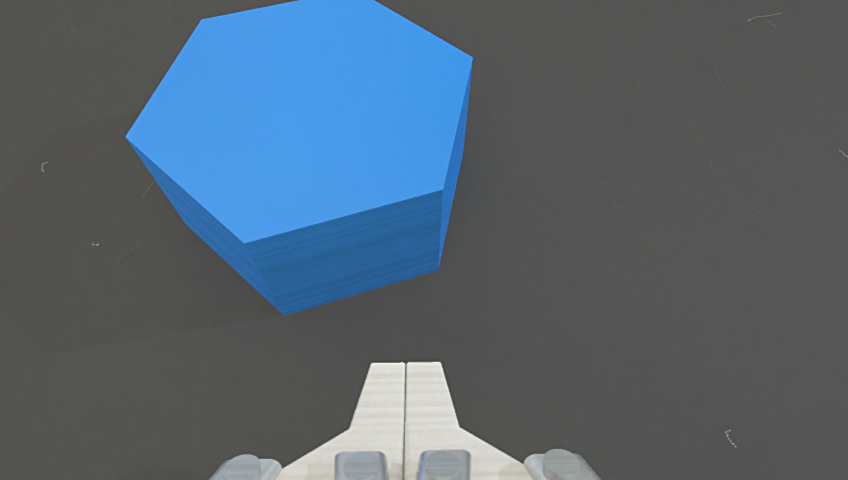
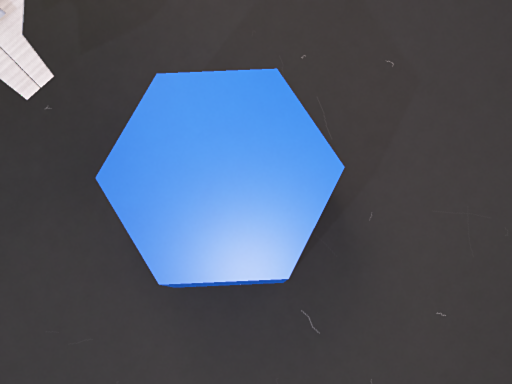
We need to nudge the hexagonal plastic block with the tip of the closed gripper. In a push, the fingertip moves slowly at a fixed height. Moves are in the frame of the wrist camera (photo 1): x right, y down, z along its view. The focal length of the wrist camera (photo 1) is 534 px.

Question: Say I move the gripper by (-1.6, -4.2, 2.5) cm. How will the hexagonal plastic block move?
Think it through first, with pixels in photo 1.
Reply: The push goes from (407, 416) to (340, 199).
In photo 1, it goes mostly up.
The center of mass is at (321, 146). Projected to the push's height, it's at (315, 122).
The push's line passes through the center of mass.
Pushing up, through the center of mass, slides it with almost no turn.
Answer: It slides along with almost no turn.

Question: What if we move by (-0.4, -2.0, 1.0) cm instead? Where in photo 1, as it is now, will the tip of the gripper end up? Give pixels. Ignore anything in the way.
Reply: (391, 300)

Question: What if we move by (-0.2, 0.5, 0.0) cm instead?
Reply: (394, 441)

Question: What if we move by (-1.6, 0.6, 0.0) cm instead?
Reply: (319, 446)

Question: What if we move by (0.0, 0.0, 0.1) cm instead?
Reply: (405, 414)

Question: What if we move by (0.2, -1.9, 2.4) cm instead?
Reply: (420, 299)

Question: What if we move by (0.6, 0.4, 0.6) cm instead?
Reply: (441, 427)

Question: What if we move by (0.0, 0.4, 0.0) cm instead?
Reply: (407, 436)
